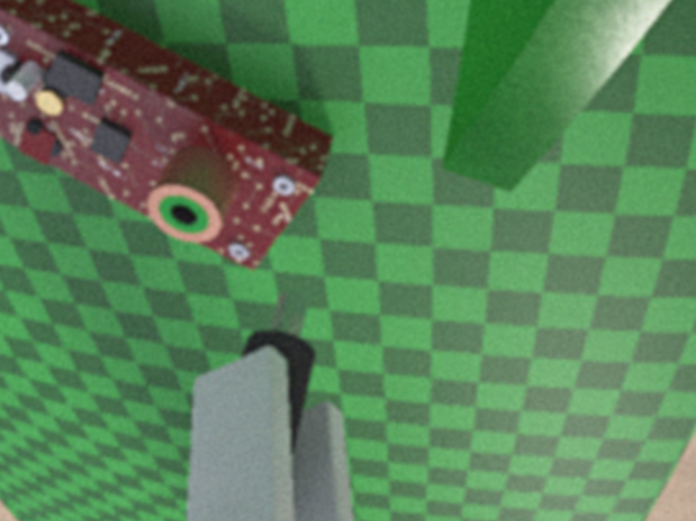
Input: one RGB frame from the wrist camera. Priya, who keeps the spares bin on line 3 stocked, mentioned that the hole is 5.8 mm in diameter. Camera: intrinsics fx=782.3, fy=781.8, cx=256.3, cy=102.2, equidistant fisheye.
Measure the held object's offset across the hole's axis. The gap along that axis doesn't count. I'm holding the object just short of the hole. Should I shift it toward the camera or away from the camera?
I should shift it away from the camera.
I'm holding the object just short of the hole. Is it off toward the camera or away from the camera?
It's off toward the camera.
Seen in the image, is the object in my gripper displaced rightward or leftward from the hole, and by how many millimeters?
Rightward, 24.6 mm
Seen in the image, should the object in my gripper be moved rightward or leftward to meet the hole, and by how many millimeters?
Leftward, 24.6 mm
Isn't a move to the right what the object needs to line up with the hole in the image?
No
